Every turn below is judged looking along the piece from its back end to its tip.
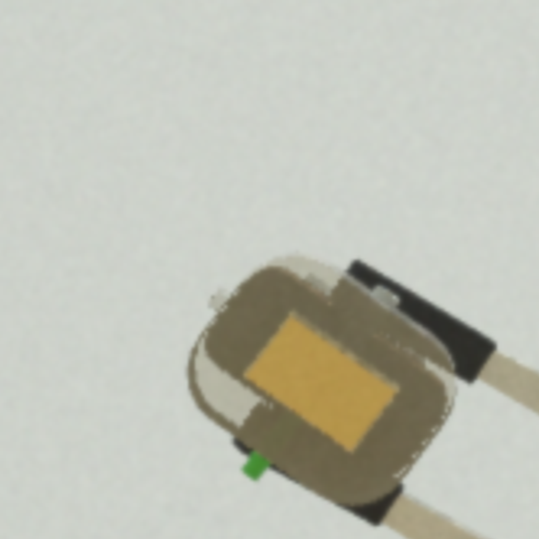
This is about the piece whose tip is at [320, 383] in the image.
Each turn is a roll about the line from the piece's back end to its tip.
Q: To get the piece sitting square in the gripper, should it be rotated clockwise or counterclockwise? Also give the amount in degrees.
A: Clockwise, 3.7°
